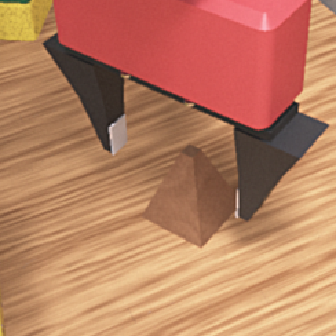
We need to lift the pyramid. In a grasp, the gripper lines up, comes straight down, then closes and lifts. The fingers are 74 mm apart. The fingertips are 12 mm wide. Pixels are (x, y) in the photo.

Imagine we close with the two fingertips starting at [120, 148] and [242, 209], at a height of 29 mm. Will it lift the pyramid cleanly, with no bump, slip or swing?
Yes.
